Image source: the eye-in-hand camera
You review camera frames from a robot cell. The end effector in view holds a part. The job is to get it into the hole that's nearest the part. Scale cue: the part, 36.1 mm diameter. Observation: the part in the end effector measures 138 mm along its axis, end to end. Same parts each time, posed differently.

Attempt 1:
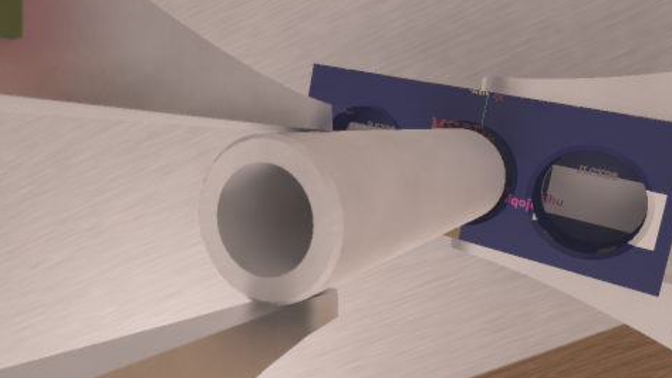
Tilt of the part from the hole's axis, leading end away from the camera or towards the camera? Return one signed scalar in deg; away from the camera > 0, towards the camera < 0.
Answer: -0.9

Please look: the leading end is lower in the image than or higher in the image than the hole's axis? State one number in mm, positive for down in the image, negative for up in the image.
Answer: 0.1

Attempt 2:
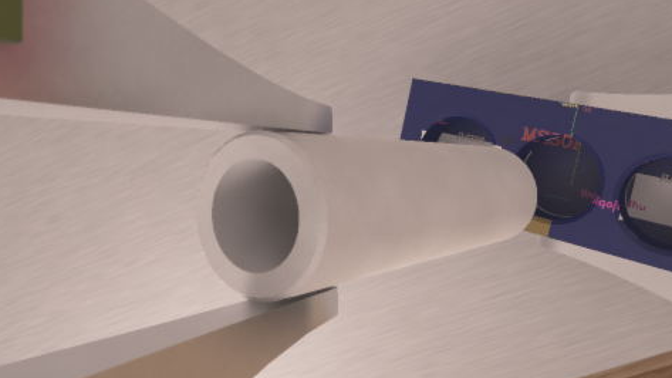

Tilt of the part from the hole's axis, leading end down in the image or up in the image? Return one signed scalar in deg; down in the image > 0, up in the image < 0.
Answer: 0.0

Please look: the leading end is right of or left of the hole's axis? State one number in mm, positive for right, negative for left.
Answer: -11.0

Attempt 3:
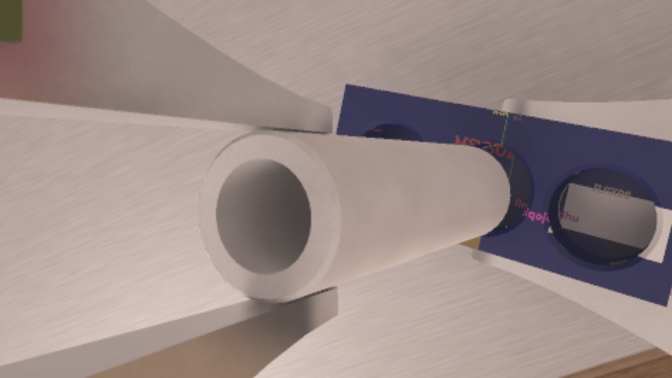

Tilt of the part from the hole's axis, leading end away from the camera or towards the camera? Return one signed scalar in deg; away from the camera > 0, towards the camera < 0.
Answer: 0.5

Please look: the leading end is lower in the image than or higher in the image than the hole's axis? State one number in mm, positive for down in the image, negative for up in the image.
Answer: 0.7

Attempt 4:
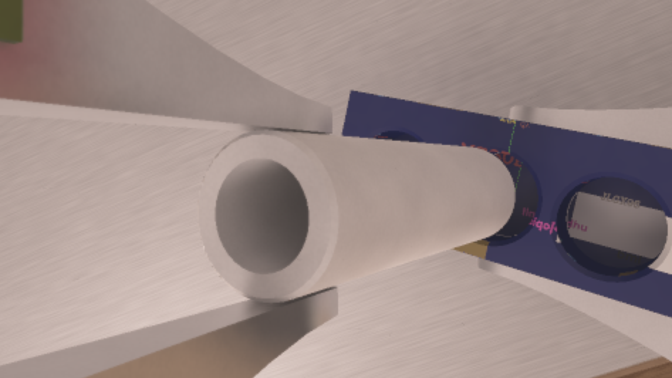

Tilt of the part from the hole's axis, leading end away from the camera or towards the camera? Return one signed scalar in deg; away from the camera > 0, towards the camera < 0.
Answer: 0.0

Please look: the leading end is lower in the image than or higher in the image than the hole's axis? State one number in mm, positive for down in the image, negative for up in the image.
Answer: -2.2

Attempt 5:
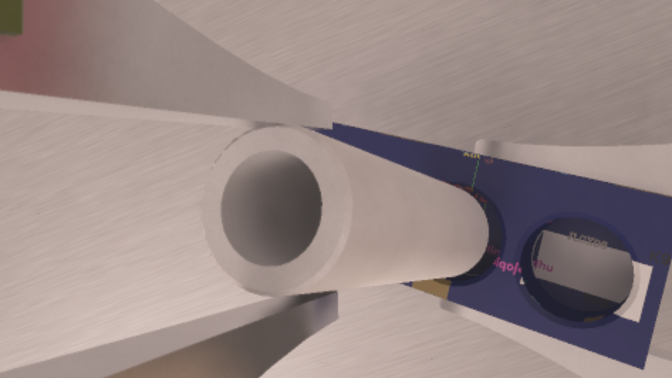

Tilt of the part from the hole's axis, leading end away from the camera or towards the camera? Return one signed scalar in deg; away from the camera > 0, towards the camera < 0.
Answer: 4.6

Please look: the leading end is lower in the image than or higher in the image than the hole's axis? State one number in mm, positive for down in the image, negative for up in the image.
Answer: -1.9

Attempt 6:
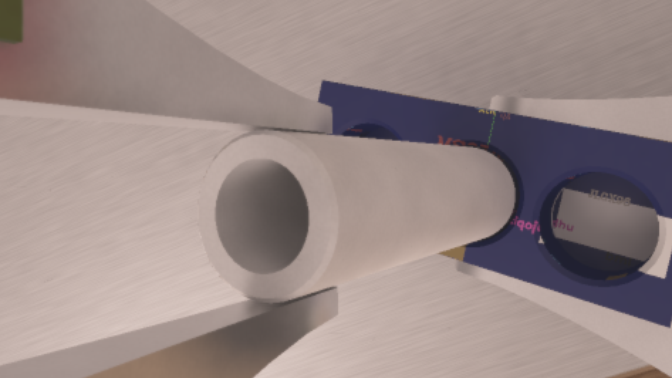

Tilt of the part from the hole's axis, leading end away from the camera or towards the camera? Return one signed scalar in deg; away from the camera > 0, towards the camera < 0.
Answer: 0.0

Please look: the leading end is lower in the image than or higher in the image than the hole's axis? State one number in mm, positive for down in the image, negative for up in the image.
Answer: 0.0

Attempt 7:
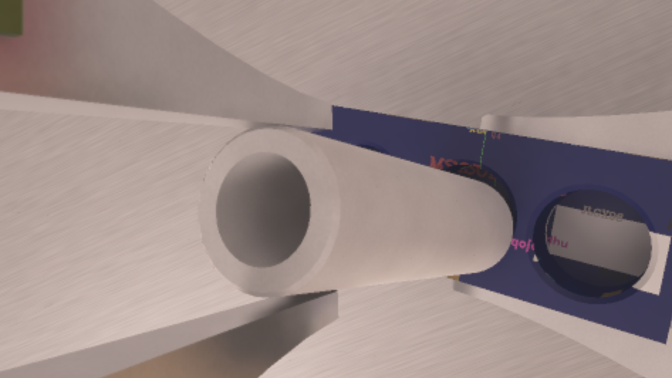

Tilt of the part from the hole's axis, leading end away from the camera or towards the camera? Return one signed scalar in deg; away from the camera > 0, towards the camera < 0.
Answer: 1.9

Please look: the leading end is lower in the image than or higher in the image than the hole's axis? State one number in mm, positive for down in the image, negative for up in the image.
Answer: 5.0

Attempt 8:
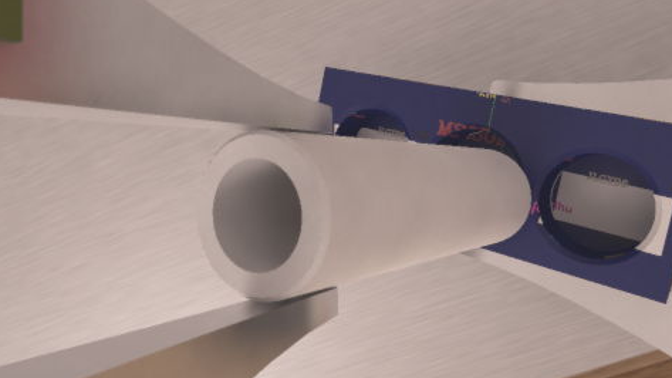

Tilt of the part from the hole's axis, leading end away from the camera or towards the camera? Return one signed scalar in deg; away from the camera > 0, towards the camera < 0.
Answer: -2.8

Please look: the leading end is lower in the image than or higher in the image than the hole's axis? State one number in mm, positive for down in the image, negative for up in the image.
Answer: 8.2
